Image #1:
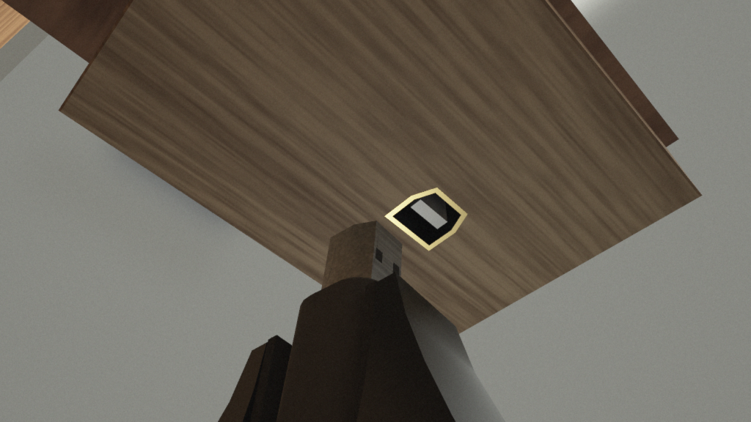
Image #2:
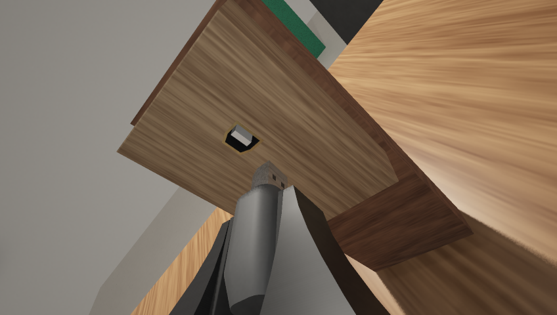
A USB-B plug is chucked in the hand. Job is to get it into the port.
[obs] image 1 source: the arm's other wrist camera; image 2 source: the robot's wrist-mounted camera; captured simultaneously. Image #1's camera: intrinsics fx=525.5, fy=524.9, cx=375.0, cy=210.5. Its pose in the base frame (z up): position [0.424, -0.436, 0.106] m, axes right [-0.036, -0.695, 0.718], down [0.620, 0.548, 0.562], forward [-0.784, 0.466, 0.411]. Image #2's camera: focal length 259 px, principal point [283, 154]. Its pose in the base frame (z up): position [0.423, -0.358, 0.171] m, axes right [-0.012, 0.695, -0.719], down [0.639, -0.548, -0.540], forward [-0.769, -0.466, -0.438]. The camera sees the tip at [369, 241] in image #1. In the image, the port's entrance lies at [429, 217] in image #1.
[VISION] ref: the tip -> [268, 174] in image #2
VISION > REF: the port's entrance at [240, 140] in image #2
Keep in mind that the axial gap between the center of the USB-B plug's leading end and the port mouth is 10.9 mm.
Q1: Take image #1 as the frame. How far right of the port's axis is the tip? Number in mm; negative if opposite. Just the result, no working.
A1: -9

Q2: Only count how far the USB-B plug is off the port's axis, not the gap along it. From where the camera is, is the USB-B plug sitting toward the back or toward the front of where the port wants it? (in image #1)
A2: front

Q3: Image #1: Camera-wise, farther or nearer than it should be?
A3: Nearer

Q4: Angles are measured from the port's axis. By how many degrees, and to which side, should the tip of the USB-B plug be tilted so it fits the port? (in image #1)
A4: 2° to the left

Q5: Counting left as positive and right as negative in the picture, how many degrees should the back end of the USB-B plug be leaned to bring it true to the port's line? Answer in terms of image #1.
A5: -2°

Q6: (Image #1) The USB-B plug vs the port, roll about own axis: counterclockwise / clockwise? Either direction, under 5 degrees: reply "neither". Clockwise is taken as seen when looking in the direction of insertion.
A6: Clockwise

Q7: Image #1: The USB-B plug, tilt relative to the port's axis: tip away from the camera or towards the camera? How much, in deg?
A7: 5 degrees towards

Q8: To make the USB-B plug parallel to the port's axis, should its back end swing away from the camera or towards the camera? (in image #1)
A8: Towards

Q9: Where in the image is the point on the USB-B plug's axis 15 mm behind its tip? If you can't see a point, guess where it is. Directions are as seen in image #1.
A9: [359, 334]

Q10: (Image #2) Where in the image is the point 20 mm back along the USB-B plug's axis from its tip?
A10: [266, 231]

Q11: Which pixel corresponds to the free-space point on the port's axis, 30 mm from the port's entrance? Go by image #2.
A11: [222, 221]

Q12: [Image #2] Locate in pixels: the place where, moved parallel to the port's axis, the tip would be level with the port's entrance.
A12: [270, 151]

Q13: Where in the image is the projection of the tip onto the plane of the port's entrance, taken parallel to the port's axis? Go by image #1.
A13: [372, 195]
